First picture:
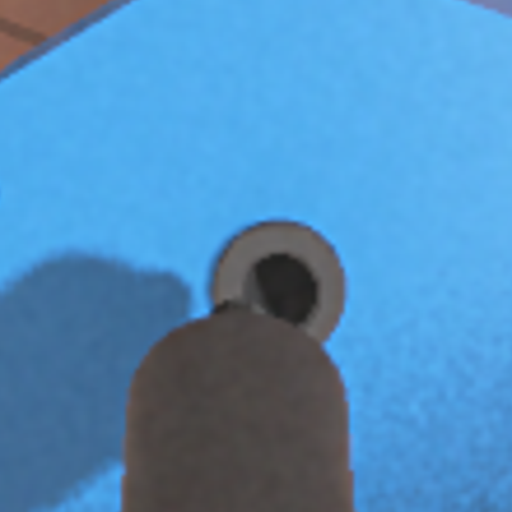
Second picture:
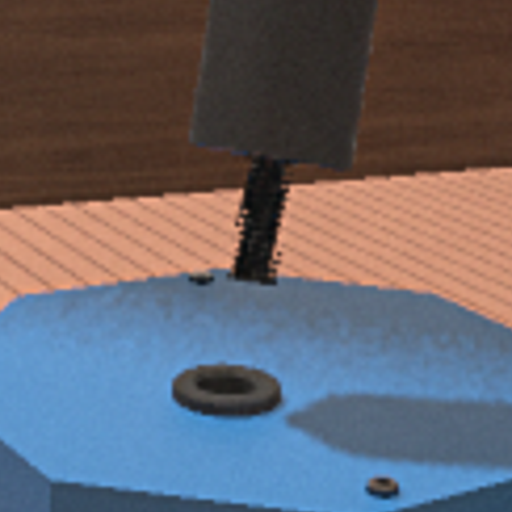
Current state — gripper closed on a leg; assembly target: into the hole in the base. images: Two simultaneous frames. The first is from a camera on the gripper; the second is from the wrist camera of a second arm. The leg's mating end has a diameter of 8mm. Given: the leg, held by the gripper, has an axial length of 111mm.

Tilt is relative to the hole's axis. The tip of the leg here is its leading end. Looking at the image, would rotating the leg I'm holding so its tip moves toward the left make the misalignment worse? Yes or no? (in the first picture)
Yes
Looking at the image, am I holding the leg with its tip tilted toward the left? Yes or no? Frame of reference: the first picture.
Yes
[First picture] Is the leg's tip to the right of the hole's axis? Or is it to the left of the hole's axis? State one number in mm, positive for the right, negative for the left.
-3.8
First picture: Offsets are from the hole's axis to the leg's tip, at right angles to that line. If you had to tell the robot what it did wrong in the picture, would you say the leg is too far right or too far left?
I'd say it's too far left.
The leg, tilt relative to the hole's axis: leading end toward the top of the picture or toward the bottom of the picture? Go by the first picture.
Up
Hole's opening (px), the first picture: [278, 294]
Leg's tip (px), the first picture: [237, 328]
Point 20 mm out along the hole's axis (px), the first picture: [268, 337]
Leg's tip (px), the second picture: [251, 281]
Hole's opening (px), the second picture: [227, 382]
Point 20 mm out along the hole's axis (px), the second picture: [233, 256]
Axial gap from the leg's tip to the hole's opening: 17.1 mm
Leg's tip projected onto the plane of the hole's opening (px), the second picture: [245, 389]
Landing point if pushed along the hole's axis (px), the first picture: [248, 291]
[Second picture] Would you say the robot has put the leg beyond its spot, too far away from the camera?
No
